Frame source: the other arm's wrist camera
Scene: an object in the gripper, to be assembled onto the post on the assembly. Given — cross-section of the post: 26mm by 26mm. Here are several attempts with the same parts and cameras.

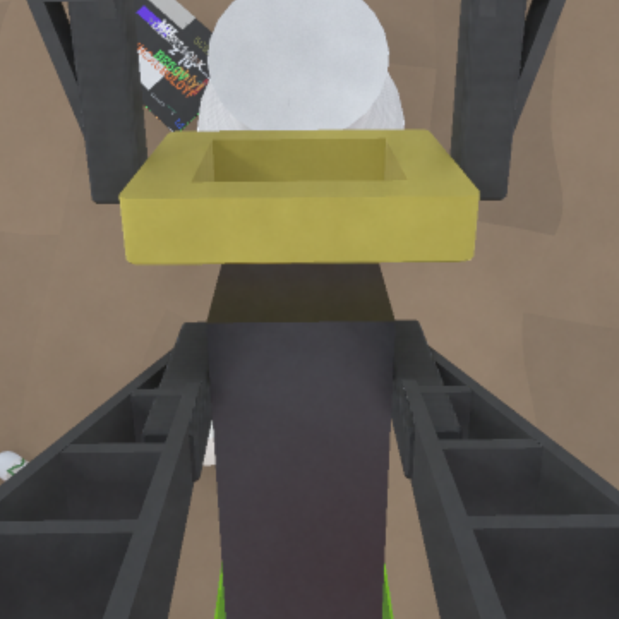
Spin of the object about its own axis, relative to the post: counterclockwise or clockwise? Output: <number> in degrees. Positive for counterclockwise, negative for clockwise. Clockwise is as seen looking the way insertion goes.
0

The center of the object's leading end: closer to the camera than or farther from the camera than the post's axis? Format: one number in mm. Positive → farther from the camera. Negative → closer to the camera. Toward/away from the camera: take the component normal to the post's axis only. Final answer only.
0.0

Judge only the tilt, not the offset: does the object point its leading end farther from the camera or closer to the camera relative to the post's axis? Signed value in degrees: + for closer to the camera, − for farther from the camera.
0

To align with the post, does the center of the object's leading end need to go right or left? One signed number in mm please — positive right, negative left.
0.0
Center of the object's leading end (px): (299, 214)
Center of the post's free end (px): (300, 287)

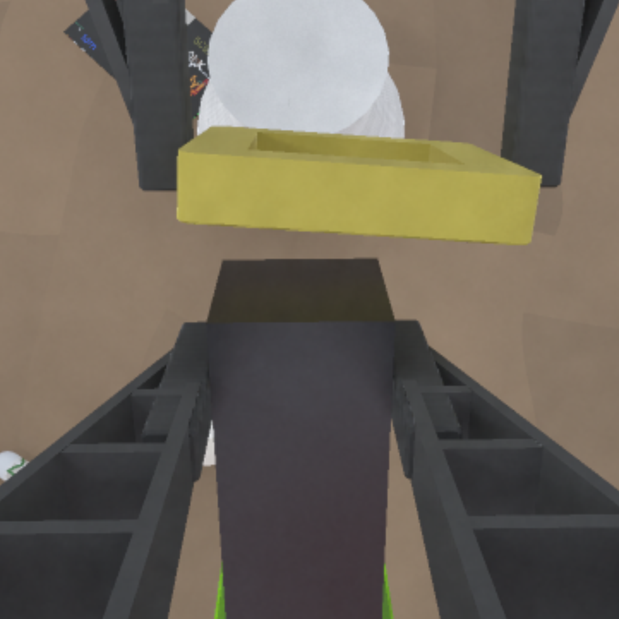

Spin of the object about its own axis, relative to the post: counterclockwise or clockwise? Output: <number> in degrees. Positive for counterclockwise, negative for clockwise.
0

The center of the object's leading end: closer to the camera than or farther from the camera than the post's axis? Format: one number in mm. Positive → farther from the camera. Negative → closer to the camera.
-0.6

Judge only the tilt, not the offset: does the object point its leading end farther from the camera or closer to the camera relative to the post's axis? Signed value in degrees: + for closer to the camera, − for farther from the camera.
6

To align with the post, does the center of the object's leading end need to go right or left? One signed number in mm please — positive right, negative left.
-6.6
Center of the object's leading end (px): (345, 205)
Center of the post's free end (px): (300, 287)

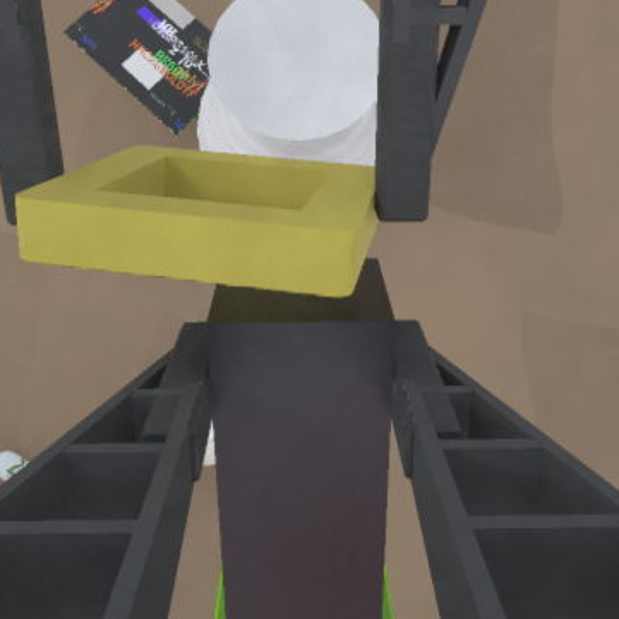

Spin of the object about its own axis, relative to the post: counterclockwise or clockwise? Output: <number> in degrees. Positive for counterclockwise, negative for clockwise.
-10

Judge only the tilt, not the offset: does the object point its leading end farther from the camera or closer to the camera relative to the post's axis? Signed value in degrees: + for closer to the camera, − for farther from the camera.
2

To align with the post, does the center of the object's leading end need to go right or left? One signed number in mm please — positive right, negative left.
11.2
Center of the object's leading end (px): (223, 235)
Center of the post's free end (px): (300, 287)

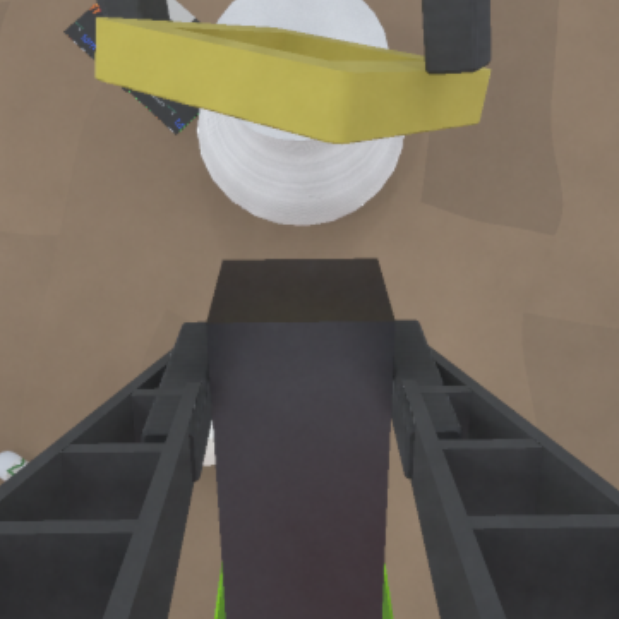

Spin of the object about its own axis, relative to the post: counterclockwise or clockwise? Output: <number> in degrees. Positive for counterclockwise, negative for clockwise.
-36

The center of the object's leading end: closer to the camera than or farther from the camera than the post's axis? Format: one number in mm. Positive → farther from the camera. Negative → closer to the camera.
10.8

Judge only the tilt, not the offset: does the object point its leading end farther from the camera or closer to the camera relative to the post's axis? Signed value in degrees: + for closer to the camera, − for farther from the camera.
0

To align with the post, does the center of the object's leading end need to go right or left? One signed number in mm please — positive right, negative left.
0.3
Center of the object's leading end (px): (296, 102)
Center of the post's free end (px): (300, 287)

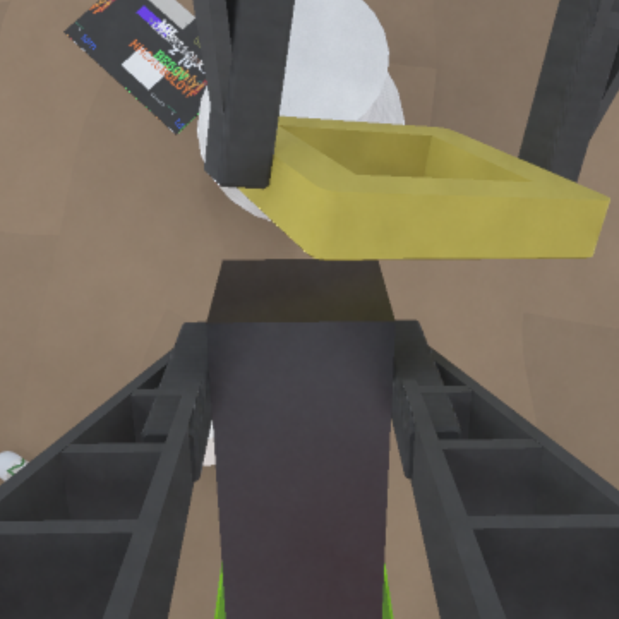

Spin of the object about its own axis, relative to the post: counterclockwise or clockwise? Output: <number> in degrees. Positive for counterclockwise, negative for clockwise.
22

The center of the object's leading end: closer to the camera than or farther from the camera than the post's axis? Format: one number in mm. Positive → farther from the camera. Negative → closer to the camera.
2.5

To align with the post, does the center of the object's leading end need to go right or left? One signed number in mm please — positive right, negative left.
-13.1
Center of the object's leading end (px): (389, 207)
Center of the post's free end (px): (300, 287)

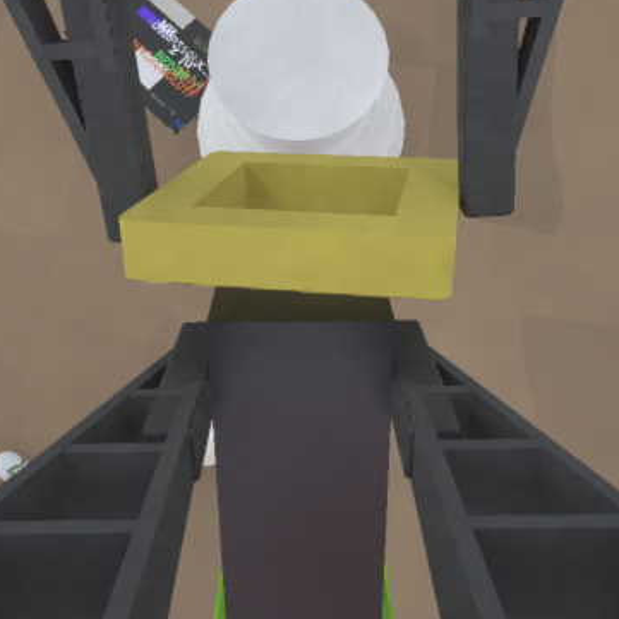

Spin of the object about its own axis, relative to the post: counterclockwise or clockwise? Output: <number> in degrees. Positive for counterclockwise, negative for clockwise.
-12

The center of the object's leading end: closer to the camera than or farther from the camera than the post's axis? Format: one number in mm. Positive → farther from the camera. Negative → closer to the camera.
2.3

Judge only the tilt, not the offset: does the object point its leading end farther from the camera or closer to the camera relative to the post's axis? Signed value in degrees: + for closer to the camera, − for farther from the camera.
0

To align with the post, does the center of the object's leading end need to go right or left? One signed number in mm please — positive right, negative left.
-1.6
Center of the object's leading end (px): (310, 239)
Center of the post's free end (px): (300, 287)

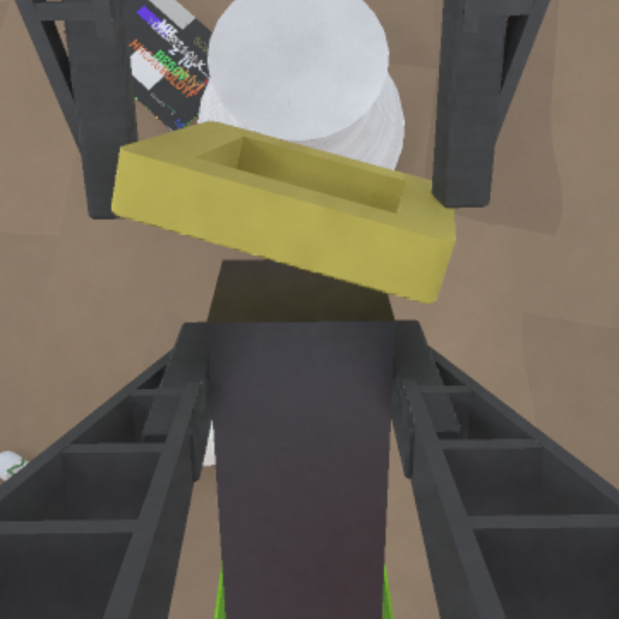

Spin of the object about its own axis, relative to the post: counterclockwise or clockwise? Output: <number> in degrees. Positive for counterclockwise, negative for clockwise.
-11

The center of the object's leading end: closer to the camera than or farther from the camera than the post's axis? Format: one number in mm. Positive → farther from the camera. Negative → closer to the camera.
2.0

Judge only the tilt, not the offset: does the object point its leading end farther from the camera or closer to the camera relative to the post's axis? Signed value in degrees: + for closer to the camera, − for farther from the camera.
3

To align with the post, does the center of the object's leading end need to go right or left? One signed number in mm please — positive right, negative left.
0.3
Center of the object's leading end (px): (297, 224)
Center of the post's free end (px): (300, 287)

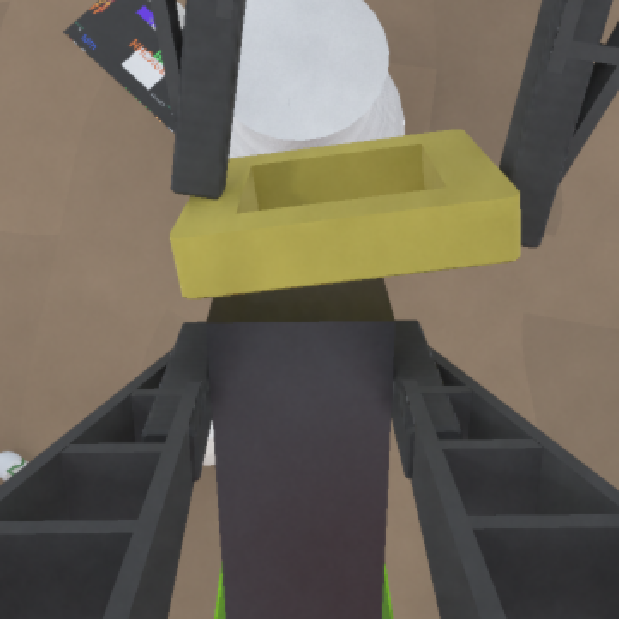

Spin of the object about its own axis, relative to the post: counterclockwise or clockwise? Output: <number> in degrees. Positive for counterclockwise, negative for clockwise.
-1

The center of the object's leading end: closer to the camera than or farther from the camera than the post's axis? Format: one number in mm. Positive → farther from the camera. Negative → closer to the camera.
1.2

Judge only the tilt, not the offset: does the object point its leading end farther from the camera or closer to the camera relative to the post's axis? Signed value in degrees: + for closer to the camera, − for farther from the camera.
0

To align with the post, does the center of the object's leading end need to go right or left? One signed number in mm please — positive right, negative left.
-6.5
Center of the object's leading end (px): (344, 229)
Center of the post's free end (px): (300, 287)
